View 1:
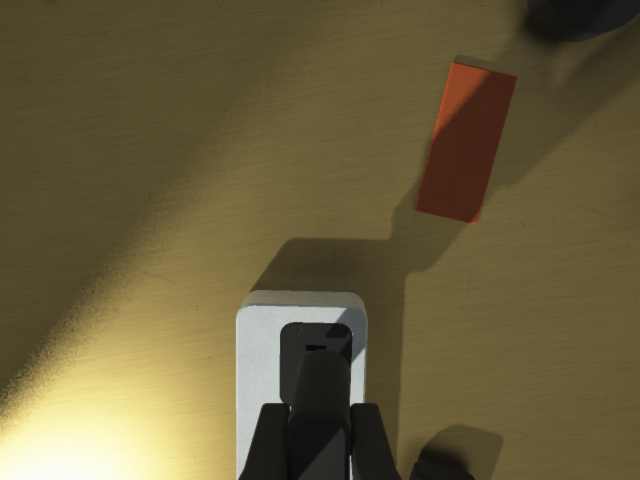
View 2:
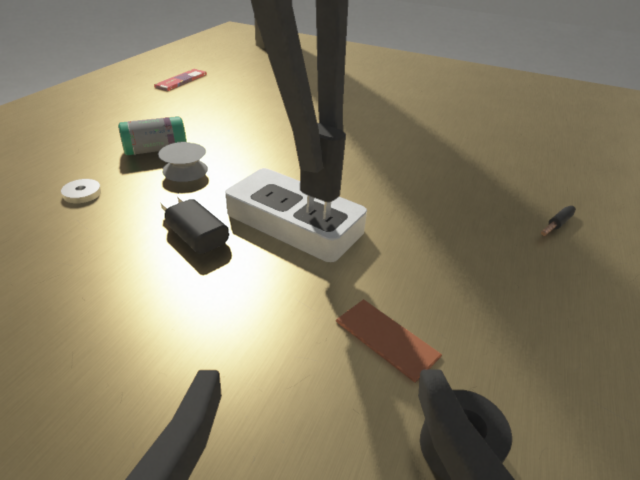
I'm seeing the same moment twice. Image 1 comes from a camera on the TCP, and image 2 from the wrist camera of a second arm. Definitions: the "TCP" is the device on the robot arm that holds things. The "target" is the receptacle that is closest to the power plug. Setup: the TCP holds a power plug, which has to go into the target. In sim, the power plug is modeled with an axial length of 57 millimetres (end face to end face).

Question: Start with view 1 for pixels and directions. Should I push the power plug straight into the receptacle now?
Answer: No. Tilt the power plug's tail end 2.1° right, pivoting on its tip. Shift the power plug 3.5 mm left. Then slide it straight in.
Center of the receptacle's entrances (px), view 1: x=315, y=365
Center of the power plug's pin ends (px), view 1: x=325, y=368
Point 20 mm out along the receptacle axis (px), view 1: x=314, y=389
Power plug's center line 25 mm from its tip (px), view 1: x=322, y=402
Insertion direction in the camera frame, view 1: [0.01, -0.17, 0.99]
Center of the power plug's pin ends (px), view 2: x=318, y=214
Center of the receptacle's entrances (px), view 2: x=320, y=215
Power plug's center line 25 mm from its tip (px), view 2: x=320, y=179
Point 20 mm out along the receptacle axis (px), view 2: x=322, y=189
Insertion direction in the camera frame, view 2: [-0.05, 0.79, 0.62]
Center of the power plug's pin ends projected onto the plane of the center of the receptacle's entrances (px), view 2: x=318, y=218
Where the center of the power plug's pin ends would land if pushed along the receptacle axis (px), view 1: x=325, y=365
